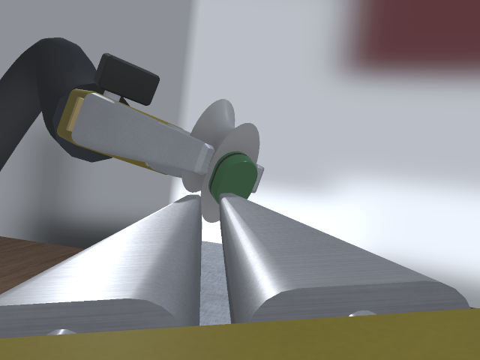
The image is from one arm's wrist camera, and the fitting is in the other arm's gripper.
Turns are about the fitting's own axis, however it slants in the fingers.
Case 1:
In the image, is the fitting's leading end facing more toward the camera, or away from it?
toward
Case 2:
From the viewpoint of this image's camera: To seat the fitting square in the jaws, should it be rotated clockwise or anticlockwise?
clockwise
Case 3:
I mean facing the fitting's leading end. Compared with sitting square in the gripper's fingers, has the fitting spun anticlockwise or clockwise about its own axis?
anticlockwise
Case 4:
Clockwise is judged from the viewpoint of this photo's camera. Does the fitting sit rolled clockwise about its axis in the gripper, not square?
no
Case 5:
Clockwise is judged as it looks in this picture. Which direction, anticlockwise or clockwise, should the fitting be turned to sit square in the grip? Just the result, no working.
clockwise
